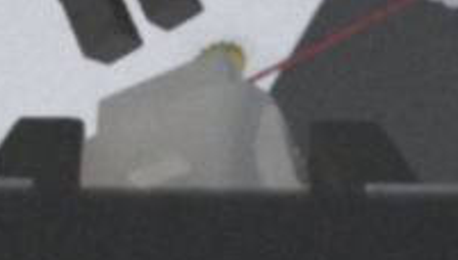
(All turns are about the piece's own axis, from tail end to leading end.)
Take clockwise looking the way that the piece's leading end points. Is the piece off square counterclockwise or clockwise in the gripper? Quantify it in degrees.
25° counterclockwise
